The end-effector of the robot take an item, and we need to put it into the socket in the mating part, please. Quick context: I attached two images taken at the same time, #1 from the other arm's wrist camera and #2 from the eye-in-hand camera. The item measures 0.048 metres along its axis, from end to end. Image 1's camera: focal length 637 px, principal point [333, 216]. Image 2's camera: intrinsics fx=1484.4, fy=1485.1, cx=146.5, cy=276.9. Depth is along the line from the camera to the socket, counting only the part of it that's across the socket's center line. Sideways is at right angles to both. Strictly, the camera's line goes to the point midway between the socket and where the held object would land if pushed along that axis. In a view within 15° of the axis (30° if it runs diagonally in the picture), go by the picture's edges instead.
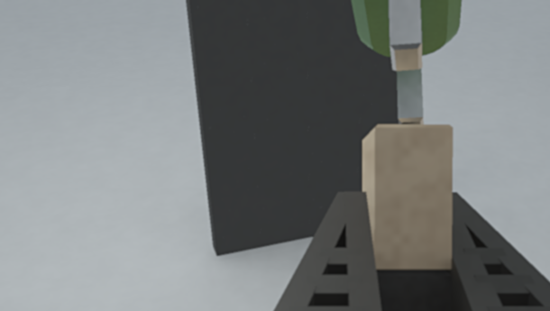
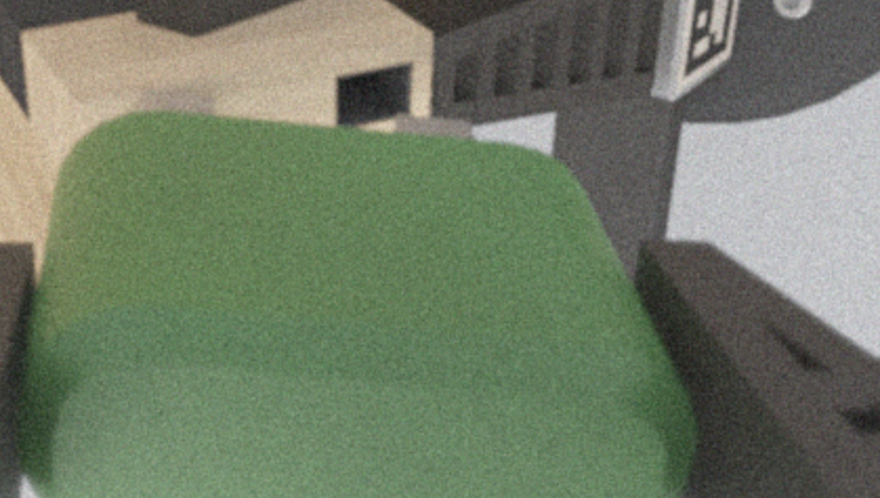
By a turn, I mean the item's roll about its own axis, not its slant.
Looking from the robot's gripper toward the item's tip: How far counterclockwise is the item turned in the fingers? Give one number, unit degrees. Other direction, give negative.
-6

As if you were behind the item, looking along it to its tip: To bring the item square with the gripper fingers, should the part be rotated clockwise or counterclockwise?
Counterclockwise

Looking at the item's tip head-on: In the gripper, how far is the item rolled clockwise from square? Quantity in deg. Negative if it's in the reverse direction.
-6

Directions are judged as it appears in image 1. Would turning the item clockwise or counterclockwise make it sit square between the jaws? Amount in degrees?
Clockwise, 6 deg
